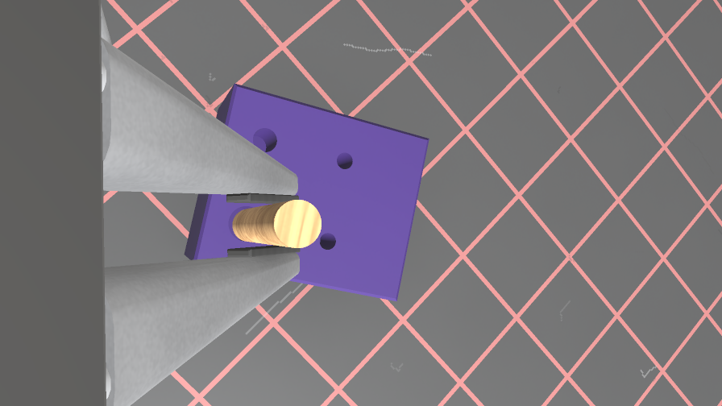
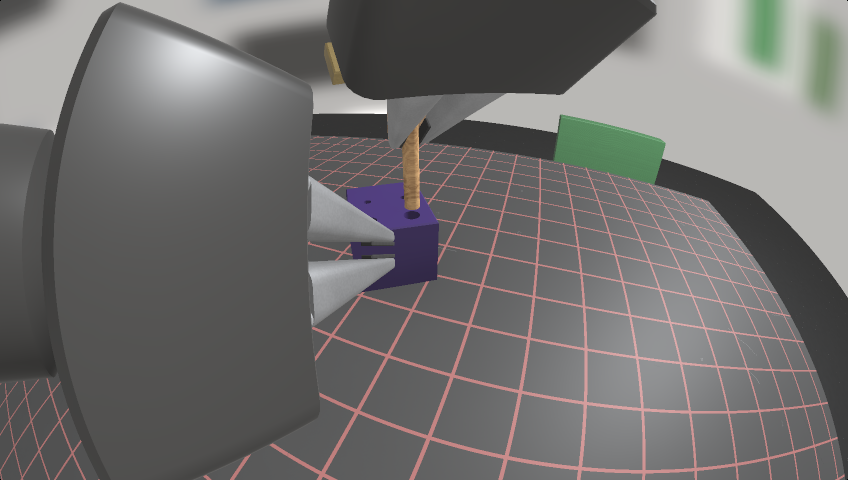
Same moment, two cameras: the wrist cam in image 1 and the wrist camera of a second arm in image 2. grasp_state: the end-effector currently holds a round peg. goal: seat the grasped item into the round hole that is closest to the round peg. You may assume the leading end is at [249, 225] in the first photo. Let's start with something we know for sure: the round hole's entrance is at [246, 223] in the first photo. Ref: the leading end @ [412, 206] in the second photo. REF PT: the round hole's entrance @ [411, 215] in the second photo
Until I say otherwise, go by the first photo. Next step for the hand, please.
It's lined up and straight, so push it straight in.
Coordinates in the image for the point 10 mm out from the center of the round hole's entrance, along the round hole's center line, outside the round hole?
[251, 223]
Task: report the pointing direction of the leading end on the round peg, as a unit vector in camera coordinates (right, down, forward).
[-0.32, 0.04, 0.95]
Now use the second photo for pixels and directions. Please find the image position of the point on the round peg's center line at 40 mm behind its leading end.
[410, 140]
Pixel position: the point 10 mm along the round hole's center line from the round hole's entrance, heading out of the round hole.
[411, 200]
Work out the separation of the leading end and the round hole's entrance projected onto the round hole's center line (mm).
6 mm
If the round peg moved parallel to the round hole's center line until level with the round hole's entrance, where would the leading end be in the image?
[412, 215]
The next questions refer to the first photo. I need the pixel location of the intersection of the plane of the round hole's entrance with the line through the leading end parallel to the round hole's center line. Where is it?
[245, 225]
